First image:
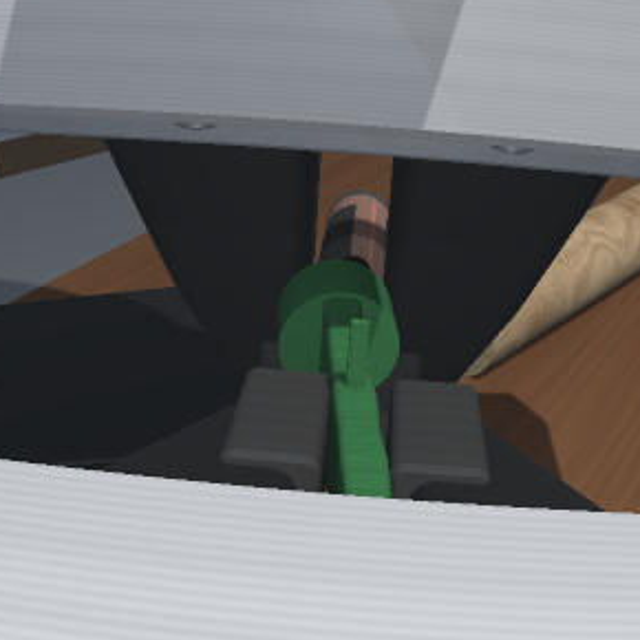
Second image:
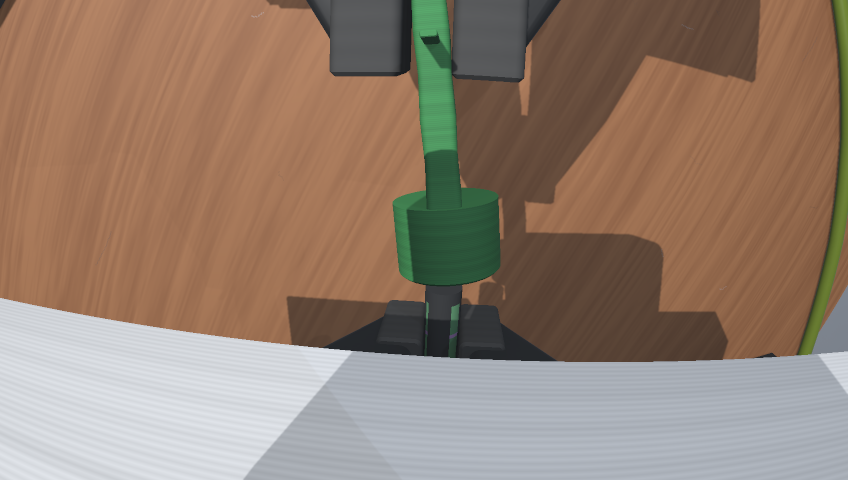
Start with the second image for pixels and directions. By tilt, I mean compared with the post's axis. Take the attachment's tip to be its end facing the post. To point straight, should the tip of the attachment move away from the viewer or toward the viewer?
away

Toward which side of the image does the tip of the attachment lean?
Right

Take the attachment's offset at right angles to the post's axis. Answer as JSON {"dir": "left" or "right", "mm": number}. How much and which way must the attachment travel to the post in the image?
{"dir": "left", "mm": 0.7}

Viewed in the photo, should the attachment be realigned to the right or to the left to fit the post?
Left

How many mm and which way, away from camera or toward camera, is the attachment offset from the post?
19.4 mm toward the camera.
